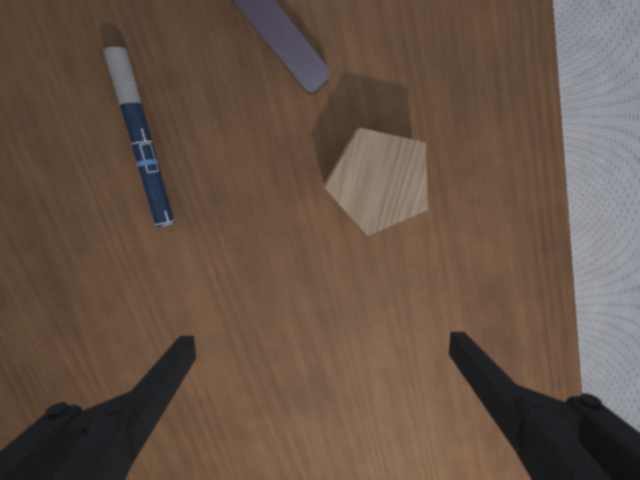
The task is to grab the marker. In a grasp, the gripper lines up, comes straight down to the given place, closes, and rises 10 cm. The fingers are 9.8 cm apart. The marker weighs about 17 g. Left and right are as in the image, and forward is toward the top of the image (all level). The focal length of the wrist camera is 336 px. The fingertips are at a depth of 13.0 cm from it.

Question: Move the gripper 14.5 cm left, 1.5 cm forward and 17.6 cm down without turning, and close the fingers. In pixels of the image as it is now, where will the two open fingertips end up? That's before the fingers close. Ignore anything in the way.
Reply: (97, 223) and (209, 222)

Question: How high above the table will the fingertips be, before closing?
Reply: 0.7 cm

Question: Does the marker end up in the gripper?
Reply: Yes.

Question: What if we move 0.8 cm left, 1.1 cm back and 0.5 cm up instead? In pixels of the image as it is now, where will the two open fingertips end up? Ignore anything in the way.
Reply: (172, 381) and (431, 376)

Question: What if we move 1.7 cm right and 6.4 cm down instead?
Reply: (264, 285) and (436, 283)

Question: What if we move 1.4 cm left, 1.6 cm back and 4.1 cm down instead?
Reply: (198, 332) and (389, 329)

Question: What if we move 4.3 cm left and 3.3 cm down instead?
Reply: (129, 310) and (333, 307)

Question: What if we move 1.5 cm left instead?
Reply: (156, 347) and (411, 343)

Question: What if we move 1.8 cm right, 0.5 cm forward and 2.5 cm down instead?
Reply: (252, 306) and (467, 303)

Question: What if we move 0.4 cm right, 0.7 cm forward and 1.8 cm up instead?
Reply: (186, 357) and (483, 352)
